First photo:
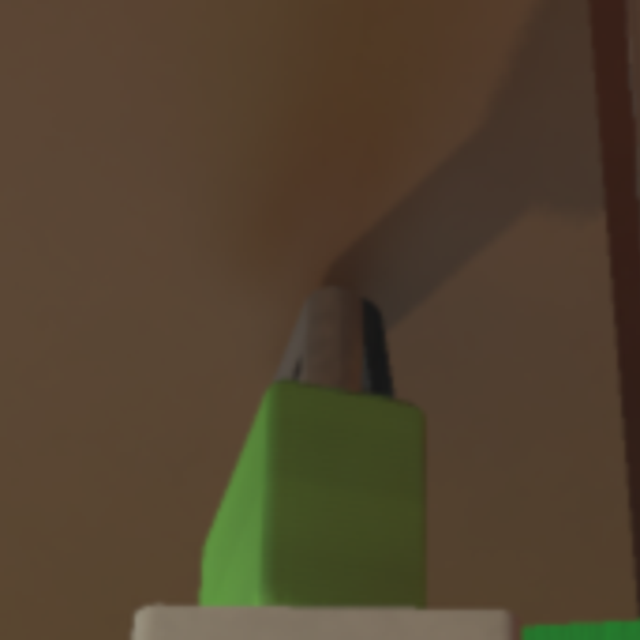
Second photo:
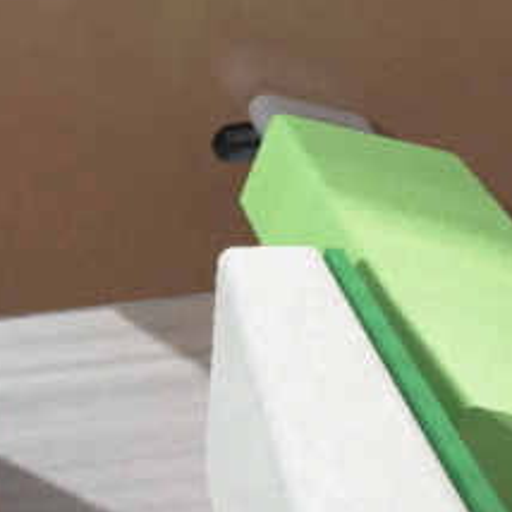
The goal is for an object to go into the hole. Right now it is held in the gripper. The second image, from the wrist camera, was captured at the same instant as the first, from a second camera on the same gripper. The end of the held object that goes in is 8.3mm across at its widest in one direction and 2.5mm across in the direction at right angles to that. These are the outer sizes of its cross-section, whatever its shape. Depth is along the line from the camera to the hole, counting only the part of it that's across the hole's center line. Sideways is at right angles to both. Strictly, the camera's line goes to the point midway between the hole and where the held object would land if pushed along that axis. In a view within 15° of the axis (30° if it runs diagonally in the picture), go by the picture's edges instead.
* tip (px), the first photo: (316, 344)
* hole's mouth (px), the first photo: (355, 362)
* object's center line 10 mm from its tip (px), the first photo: (310, 532)
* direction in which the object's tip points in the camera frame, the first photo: [-0.02, -0.66, 0.76]
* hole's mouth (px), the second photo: (277, 138)
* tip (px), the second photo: (306, 118)
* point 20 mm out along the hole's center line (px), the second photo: (399, 332)
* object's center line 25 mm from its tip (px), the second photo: (486, 384)
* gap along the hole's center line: 0.5 mm
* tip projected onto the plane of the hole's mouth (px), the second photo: (304, 115)
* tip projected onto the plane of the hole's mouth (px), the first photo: (316, 336)
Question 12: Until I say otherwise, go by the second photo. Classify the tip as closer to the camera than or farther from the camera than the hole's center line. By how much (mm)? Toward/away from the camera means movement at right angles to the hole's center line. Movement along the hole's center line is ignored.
closer, 0.5 mm
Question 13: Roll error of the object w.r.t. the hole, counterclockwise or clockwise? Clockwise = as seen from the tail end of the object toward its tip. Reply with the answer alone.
clockwise
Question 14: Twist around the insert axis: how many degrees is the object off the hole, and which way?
22°, clockwise
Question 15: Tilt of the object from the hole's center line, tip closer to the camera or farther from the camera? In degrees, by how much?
closer, 1 degree
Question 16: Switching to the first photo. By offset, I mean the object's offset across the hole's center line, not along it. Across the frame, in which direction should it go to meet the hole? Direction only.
right
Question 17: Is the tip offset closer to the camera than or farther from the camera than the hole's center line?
closer
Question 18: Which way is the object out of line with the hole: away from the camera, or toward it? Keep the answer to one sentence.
It is out of line toward the camera.
